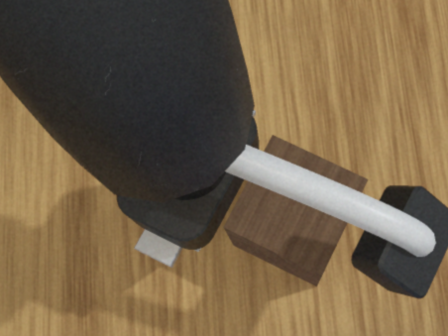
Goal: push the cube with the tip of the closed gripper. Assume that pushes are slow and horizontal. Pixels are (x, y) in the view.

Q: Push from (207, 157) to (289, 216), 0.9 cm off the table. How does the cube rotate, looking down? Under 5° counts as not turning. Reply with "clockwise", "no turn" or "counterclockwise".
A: no turn
